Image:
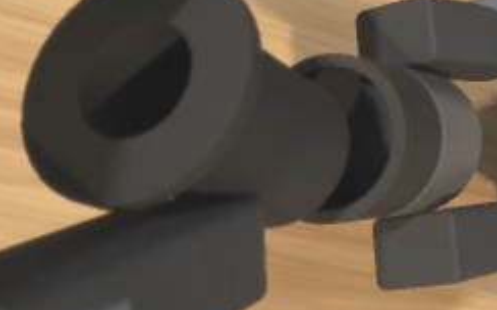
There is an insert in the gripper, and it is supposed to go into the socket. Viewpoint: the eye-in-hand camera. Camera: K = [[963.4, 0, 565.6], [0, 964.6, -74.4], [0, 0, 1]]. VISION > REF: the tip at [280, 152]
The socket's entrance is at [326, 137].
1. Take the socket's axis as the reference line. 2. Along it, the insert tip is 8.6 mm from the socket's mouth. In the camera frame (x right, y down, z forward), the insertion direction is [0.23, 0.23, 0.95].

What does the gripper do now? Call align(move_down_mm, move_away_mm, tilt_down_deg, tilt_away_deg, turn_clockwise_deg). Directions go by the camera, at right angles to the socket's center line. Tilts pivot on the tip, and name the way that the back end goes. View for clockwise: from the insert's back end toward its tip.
align(-2.0, -1.4, 13, 0, 0)

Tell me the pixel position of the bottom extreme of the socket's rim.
[320, 211]

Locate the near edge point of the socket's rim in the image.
[393, 139]

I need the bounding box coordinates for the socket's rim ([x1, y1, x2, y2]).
[262, 65, 393, 211]

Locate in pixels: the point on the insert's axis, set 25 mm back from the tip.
[158, 89]

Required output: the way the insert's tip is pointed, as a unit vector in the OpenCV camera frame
[0.21, 0.44, 0.87]

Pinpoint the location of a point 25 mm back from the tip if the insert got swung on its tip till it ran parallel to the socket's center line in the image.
[144, 150]

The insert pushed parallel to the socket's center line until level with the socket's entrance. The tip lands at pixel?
[315, 153]

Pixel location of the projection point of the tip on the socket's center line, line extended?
[293, 135]
